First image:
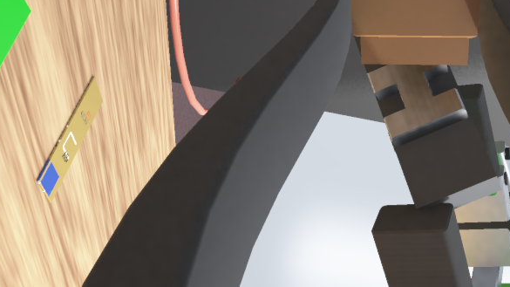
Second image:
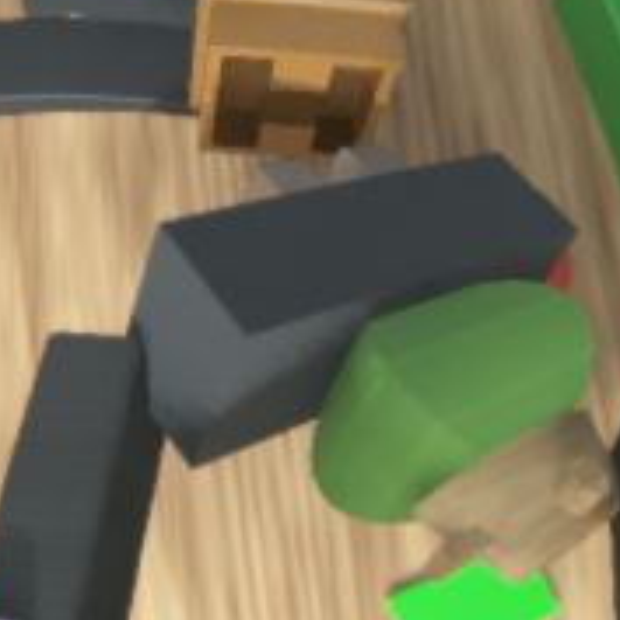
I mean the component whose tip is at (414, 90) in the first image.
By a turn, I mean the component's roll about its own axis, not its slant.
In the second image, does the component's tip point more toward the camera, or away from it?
away

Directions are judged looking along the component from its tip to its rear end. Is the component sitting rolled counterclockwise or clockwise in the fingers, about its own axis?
counterclockwise

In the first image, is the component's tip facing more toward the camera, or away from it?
toward

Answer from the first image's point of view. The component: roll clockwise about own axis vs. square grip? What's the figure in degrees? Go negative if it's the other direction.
-26.4
